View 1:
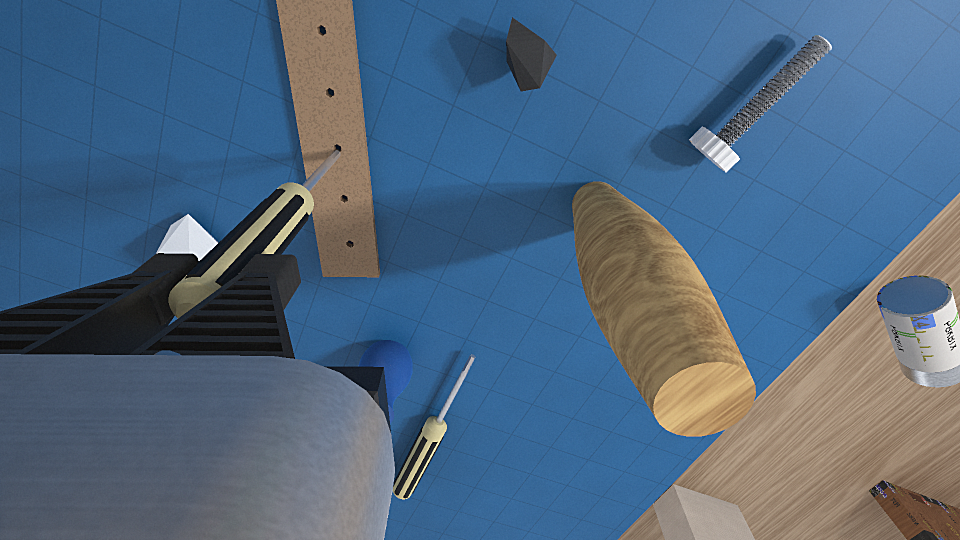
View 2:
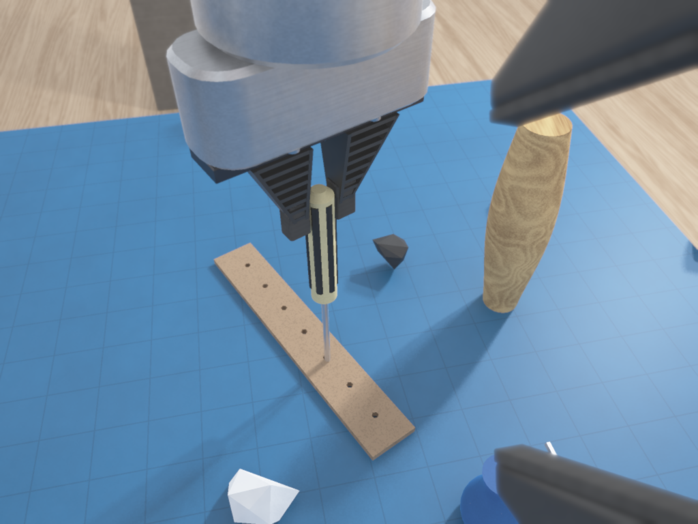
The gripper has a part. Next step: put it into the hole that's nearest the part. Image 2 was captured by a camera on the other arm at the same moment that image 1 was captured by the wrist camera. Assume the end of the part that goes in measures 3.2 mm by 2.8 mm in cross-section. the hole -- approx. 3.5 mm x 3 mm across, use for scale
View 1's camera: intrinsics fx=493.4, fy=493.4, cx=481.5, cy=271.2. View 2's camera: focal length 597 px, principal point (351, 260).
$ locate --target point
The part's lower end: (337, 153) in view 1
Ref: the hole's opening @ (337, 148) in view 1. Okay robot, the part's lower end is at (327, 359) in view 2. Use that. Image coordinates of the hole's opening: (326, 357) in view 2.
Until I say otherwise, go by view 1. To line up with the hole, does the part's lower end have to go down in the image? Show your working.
Leading end at (337, 153), hole at (337, 148)
Gap along the axis ≈ 0.2 mm
Pushed straight in, it lands at (337, 153)
Its miss has a component of 4.8 px down in the image
Scale that way ≈ 2.5 px/mm
Offset = 4.8 / 2.5 = 1.9 mm
=> No
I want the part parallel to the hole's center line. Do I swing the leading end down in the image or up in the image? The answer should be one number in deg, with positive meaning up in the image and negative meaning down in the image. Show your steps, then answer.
Leading end at (337, 153)
50 mm back along its center line: (295, 199)
If it were straight, that would be at (296, 198)
The difference has a component of 0.6 px down in the image
At about 3.07 px/mm, that's 0.6 / 3.07 = 0.2 mm
Its rear end leans asin(0.2 / 50) = 0° that way
=> 0
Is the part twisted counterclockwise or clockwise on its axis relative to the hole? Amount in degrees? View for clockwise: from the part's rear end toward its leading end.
Unclear from this view: somewhere between 16° clockwise and 14° counterclockwise. A closer look or another angle would help.
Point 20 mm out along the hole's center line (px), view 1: (323, 163)
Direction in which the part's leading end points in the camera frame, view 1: [0.00, -0.49, 0.87]
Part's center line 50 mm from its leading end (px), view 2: (324, 296)
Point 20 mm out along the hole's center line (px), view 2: (324, 333)
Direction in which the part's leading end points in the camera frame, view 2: [0.00, 0.71, 0.71]
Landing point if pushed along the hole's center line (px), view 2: (327, 359)
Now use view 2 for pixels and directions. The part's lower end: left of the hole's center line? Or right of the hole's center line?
Right
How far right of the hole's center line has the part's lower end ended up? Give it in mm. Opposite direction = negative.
0.8
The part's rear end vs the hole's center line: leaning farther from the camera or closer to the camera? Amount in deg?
0°
